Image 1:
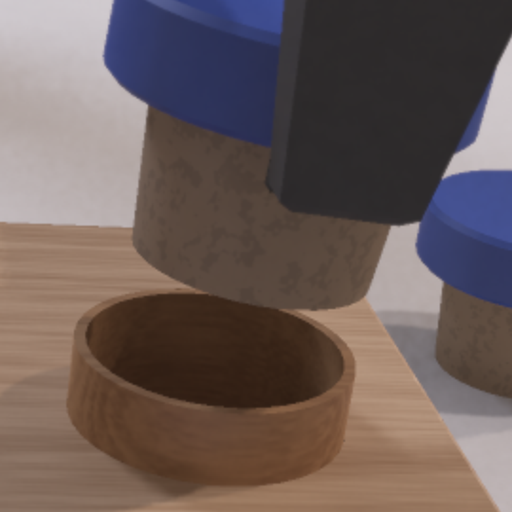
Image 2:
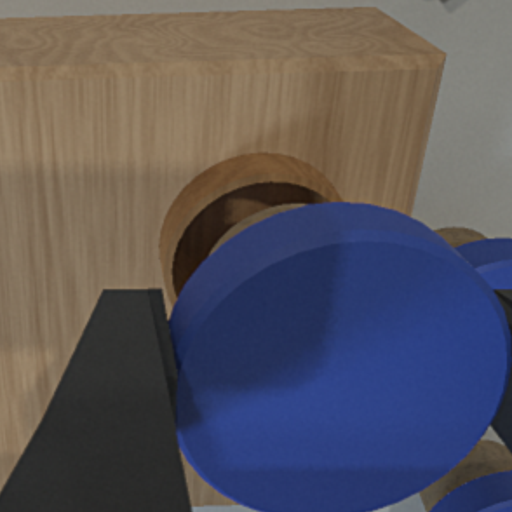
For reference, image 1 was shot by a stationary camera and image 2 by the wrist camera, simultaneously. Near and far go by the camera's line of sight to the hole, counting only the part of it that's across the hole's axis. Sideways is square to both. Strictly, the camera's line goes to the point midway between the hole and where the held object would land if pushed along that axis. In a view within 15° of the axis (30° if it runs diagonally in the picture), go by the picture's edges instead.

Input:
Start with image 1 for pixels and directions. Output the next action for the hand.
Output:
Swing the held bung's back end 4° left and 2° closer to the camera, pivoting on its leading end. Move the held bung 3 mm left and 1 mm farther from the camera. Then guide it straight in.
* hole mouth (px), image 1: (214, 347)
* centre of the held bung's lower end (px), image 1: (250, 259)
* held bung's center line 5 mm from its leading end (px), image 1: (259, 220)
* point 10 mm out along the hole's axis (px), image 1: (225, 270)
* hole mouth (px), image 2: (261, 267)
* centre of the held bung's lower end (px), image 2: (286, 289)
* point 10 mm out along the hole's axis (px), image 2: (273, 296)
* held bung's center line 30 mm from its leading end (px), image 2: (336, 389)
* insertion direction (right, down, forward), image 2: [-0.02, -0.57, 0.82]
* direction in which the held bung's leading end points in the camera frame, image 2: [0.00, -0.50, 0.87]
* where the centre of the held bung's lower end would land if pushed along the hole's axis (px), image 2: (271, 254)
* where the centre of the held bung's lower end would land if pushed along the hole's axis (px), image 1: (237, 352)
